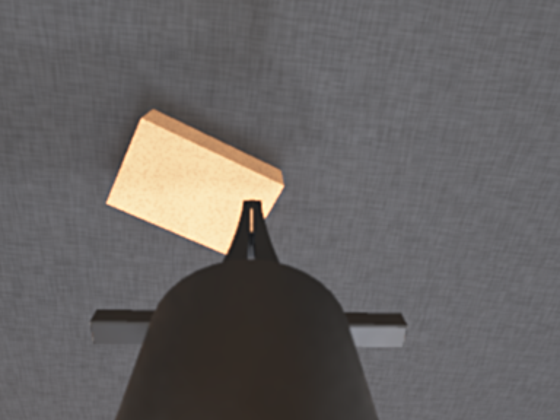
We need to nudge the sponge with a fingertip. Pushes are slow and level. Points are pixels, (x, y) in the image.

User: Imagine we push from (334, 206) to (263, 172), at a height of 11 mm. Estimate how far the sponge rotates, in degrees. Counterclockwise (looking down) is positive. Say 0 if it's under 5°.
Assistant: 10
